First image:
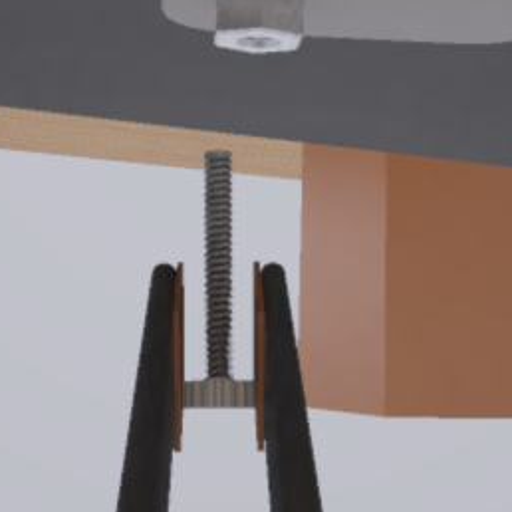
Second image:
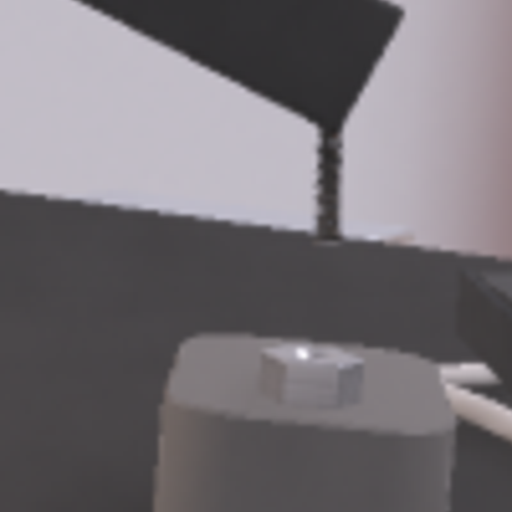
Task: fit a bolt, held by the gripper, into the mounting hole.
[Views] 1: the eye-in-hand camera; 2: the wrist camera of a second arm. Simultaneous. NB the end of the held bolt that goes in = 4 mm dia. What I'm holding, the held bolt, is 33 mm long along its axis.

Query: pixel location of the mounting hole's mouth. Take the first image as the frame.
(258,42)
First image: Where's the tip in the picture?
(218,153)
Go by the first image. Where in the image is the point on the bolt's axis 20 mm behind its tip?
(218,305)
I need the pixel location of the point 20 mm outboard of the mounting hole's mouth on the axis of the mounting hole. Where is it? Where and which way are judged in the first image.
(253,188)
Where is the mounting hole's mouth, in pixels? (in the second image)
(313,354)
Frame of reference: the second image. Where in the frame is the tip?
(327,245)
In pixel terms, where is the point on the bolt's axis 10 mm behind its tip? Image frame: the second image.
(329,168)
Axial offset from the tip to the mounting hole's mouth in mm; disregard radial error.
15 mm
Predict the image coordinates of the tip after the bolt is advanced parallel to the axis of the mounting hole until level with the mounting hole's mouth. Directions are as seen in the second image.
(315,361)
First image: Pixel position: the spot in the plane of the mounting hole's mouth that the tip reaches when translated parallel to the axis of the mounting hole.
(222,41)
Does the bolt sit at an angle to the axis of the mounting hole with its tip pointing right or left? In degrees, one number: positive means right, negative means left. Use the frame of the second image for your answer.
4
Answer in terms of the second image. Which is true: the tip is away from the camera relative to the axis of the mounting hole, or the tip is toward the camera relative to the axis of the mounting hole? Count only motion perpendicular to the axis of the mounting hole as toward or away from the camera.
Toward
